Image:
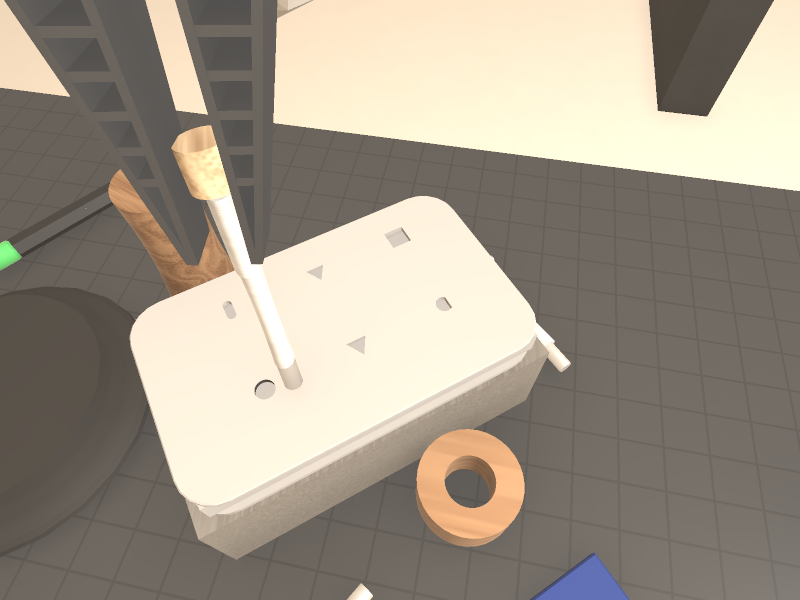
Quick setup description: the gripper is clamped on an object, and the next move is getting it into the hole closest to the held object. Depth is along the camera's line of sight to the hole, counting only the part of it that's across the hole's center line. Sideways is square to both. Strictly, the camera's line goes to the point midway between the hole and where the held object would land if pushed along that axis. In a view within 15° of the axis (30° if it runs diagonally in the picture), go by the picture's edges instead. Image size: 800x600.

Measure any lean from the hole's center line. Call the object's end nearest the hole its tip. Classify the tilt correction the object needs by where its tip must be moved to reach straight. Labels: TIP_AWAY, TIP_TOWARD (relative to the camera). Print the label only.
TIP_AWAY

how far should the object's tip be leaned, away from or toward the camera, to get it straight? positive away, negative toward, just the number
+16°

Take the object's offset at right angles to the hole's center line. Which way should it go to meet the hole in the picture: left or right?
Left

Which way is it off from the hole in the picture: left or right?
Right

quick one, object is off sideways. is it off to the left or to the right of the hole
to the right
